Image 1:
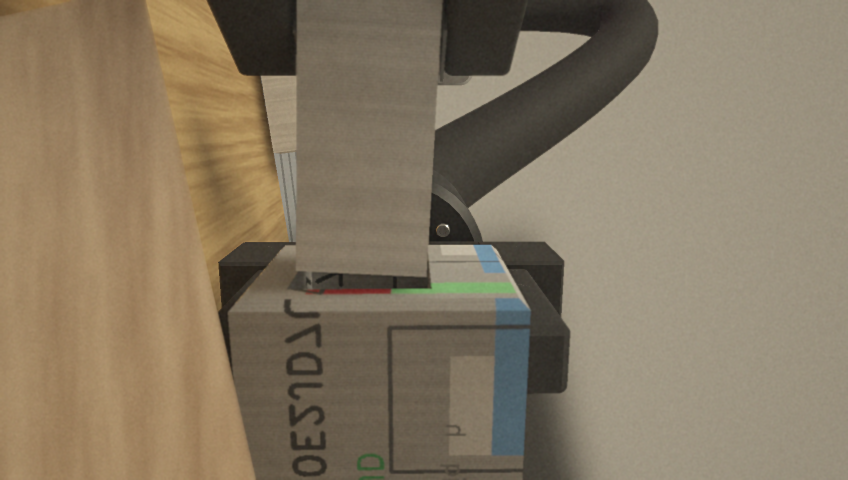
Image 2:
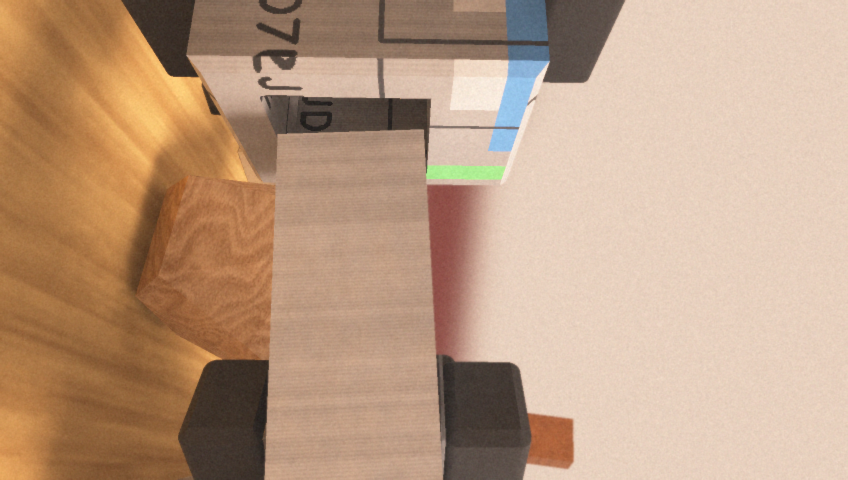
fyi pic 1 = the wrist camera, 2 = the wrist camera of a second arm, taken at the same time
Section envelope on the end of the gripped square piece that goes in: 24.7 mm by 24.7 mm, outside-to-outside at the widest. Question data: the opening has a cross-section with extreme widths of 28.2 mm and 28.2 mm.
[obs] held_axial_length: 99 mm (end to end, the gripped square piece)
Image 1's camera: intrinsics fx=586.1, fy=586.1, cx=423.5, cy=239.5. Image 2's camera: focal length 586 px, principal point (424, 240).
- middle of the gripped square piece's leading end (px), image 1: (366, 256)
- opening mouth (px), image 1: (364, 268)
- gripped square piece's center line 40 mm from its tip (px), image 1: (372, 58)
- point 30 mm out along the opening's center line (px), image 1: (361, 128)
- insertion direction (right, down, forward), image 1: [0.00, 0.97, 0.24]
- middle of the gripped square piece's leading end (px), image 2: (357, 164)
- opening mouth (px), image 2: (353, 139)
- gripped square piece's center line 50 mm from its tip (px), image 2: (360, 442)
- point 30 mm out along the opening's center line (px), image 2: (345, 296)
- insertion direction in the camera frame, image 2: [0.00, -0.94, 0.33]
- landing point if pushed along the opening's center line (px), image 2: (358, 147)
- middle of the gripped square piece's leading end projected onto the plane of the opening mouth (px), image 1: (366, 272)
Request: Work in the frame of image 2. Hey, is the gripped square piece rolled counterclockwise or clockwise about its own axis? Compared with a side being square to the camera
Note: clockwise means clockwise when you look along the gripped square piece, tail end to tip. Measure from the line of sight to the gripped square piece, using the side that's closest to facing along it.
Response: counterclockwise
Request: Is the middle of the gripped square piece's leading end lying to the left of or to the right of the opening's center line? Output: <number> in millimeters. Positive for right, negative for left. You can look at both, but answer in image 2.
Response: 1.0
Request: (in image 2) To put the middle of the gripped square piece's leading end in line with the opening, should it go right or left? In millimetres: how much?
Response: left, 1.0 mm
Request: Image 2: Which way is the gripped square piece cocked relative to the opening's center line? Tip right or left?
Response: left
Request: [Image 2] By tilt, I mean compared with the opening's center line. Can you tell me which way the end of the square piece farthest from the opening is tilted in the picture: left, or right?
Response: Right
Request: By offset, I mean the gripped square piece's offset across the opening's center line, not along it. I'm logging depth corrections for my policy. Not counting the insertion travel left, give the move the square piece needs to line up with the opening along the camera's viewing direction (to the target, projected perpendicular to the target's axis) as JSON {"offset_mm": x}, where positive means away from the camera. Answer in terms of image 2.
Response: {"offset_mm": -3.1}
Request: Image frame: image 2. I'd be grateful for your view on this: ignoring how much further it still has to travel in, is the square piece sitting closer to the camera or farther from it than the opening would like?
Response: farther
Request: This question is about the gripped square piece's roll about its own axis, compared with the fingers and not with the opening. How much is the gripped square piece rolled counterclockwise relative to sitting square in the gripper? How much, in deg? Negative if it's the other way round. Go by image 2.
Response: 0
